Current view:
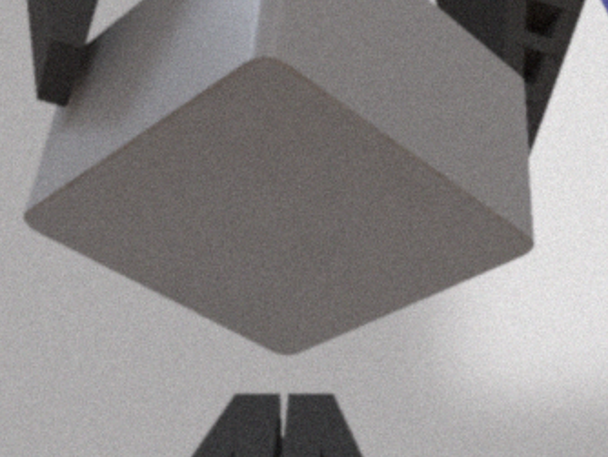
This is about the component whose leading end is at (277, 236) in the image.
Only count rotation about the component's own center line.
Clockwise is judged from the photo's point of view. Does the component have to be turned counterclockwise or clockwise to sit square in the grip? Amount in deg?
24.9° counterclockwise

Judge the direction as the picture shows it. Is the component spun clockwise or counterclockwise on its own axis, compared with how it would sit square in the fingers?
clockwise

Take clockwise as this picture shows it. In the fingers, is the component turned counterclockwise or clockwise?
clockwise

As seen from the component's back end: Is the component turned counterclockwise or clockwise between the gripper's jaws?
counterclockwise
